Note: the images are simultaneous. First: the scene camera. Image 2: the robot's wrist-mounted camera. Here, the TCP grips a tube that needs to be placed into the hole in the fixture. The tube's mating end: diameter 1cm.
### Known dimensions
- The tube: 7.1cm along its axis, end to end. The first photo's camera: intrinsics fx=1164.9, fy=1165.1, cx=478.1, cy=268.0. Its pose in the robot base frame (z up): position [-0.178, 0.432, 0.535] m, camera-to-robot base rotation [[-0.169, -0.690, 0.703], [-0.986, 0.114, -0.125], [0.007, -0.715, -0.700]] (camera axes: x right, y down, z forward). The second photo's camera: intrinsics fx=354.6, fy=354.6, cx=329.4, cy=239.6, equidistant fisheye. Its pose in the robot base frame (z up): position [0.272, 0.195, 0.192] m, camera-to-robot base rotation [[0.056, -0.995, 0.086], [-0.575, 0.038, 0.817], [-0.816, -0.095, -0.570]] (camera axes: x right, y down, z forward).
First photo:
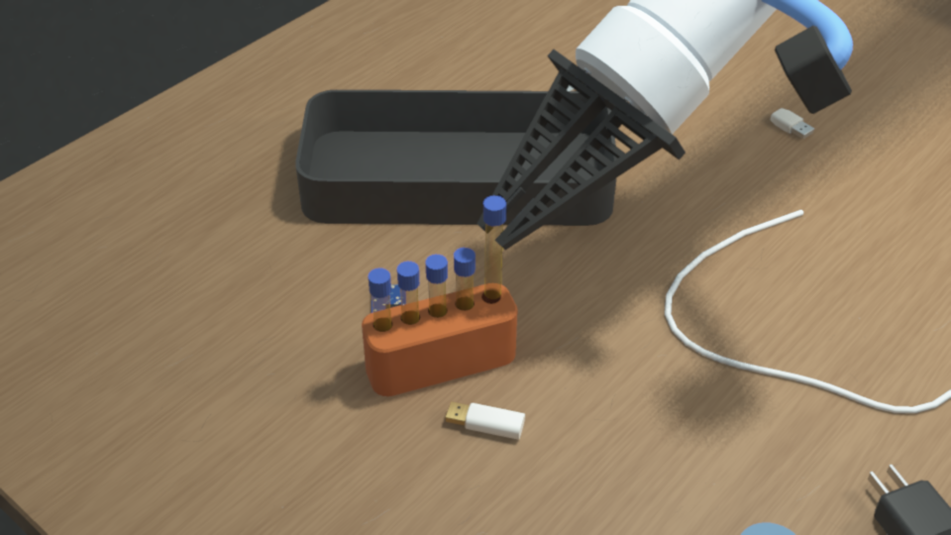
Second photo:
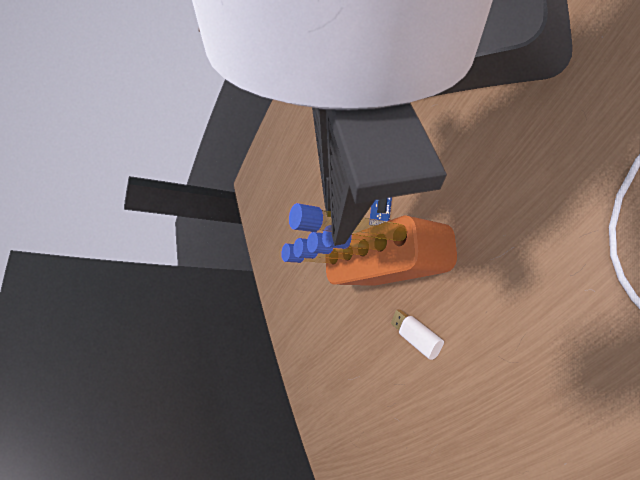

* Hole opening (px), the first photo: (491, 296)
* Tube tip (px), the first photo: (492, 293)
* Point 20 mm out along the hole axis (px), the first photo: (491, 272)
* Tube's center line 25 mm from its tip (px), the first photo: (493, 263)
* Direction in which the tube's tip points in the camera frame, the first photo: [-0.01, 0.71, 0.70]
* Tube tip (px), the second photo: (401, 232)
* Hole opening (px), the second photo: (399, 236)
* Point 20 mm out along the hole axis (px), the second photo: (374, 233)
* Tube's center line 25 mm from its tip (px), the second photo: (369, 227)
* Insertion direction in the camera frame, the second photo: [0.82, 0.10, 0.57]
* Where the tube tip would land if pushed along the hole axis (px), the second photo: (401, 232)
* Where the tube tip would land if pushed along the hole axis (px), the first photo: (492, 294)

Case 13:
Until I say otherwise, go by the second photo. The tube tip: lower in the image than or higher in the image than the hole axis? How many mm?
2.4 mm higher

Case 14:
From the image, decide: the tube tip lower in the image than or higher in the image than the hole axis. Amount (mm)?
2.4 mm higher

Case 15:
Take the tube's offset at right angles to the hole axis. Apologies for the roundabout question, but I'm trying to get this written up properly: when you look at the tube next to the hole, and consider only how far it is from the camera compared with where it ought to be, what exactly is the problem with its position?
It's too close to the camera

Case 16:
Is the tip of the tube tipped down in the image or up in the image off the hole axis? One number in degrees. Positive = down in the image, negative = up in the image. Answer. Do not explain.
0

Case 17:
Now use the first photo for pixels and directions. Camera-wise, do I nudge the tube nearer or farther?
nearer

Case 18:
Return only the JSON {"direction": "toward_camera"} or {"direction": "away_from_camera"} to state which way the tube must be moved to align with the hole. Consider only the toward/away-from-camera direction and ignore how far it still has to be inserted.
{"direction": "toward_camera"}
